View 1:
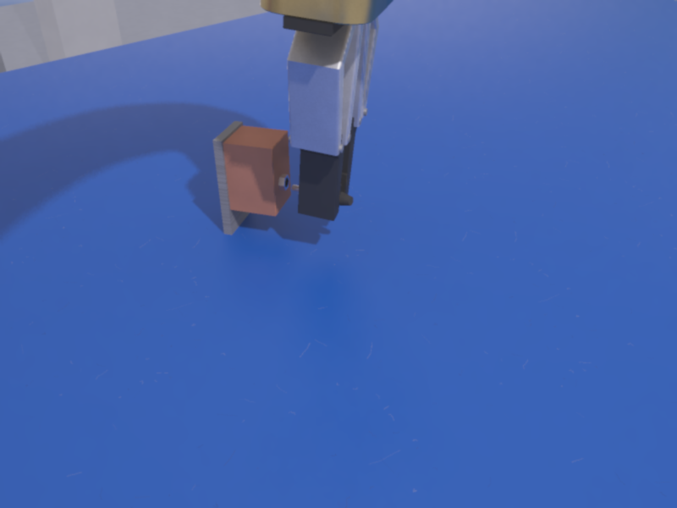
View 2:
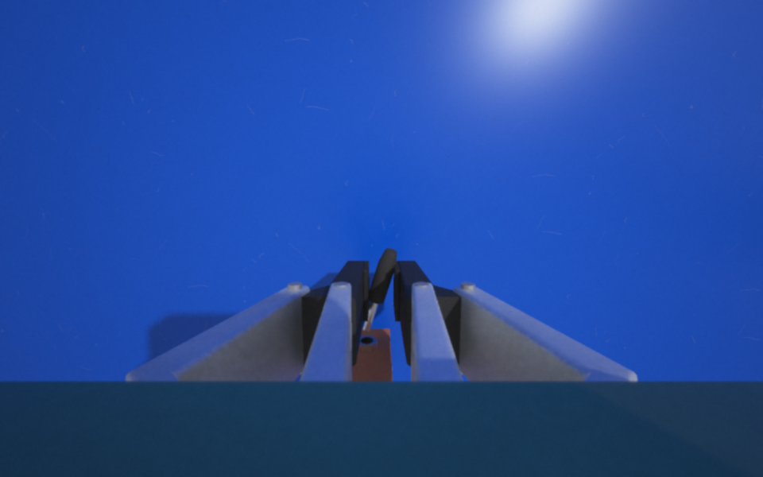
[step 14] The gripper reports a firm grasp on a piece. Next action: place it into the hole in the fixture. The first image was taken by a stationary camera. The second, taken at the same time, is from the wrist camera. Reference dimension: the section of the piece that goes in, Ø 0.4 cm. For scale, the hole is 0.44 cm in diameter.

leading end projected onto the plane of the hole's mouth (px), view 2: [366, 336]

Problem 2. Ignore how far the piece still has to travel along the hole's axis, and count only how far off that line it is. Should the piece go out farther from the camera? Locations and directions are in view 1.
No

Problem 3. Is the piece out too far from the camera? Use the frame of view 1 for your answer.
Yes
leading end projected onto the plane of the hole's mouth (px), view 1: [287, 186]
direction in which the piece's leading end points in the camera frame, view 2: [-0.28, 0.92, 0.27]
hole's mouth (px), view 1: [286, 182]
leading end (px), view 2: [366, 330]
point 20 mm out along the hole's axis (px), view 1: [315, 186]
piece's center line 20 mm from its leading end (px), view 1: [318, 193]
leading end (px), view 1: [292, 187]

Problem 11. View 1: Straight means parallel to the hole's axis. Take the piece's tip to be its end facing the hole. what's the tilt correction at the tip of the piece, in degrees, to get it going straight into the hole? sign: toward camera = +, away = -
+16°

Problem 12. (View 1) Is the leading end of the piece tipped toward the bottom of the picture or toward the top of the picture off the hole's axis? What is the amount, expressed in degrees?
5 degrees up

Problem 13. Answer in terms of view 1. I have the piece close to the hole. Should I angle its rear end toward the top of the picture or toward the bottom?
Top

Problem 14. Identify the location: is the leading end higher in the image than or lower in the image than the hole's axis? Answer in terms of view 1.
lower

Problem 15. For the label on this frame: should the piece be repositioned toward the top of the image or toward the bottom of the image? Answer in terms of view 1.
Top
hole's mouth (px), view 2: [366, 340]
